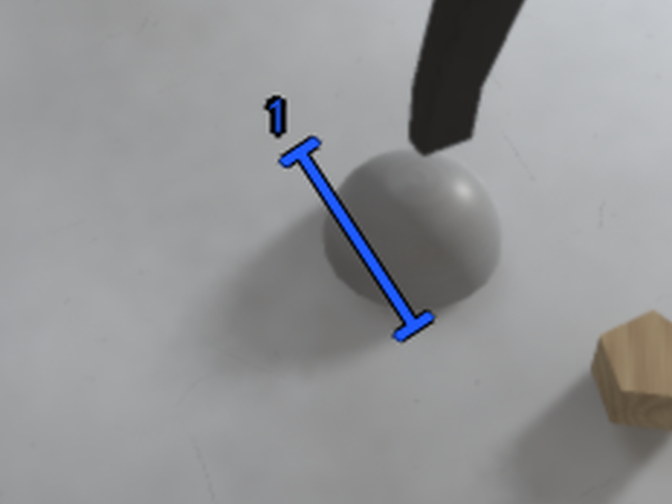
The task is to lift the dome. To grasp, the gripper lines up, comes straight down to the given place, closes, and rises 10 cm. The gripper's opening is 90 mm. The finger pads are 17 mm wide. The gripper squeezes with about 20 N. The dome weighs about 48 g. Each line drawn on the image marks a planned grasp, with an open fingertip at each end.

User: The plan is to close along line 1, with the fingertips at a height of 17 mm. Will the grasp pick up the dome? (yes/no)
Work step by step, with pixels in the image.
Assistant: Open fingertips: (299, 151) and (413, 326)
Way in: clear.
The fingers overlap it by 12 mm from their tips.
They meet a corner or a slope.
That's too steep for friction to hold.
Answer: no
